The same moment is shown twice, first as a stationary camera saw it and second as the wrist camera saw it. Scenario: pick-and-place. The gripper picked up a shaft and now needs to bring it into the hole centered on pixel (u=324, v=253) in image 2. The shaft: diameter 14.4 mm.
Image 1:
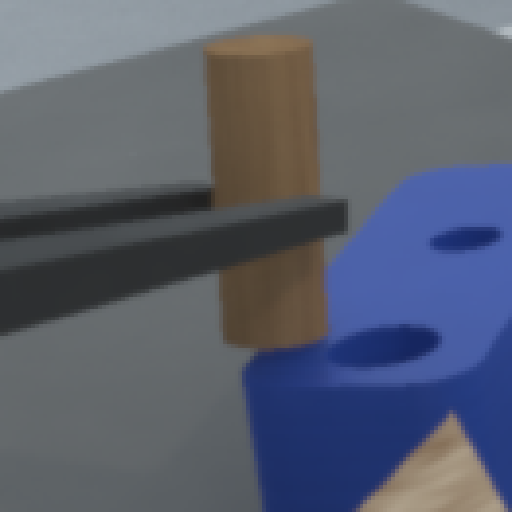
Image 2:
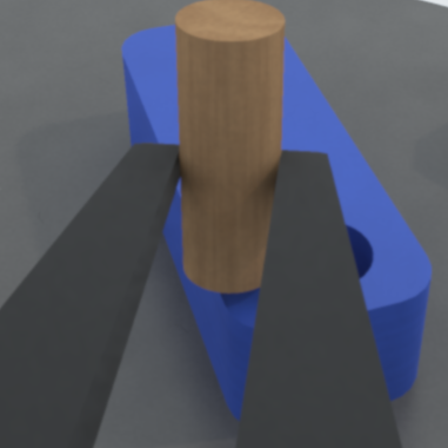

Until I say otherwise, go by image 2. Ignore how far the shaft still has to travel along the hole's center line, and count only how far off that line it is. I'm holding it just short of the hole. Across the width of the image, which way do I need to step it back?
To the right.
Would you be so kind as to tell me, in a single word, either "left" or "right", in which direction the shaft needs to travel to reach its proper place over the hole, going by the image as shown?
right
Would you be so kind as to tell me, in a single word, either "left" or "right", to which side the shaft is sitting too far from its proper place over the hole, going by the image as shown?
left
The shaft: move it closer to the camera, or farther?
Farther
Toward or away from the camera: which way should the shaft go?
Away from the camera
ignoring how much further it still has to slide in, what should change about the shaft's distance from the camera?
make it farther
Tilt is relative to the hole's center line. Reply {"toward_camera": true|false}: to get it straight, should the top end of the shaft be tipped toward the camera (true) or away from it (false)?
{"toward_camera": true}
